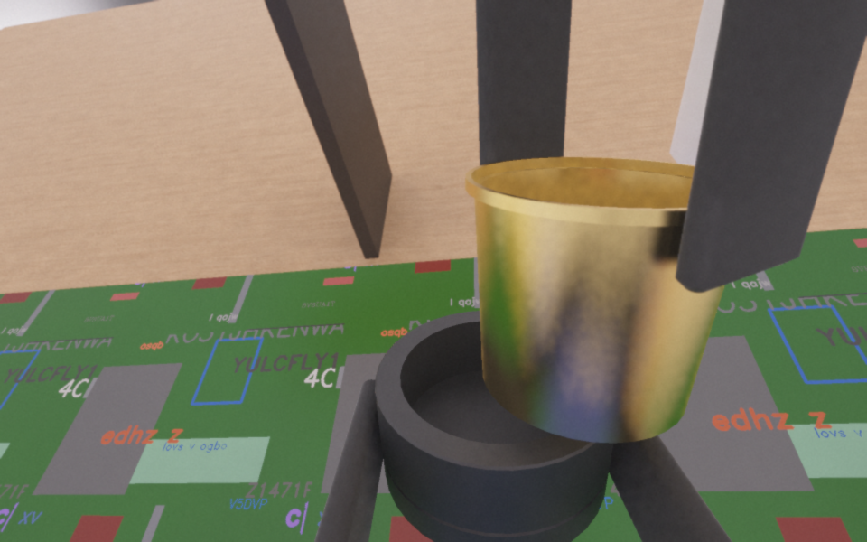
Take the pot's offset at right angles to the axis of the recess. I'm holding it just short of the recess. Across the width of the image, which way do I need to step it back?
To the left.

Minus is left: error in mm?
17.0 mm

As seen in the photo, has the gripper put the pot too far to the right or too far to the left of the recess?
It has put it too far to the right.

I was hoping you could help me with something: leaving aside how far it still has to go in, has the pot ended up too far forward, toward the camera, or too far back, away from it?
forward

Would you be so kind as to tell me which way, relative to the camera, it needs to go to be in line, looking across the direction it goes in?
Away from the camera

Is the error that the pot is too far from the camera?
No

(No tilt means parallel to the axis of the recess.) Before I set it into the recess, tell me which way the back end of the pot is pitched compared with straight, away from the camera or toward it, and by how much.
Away from the camera by 6°
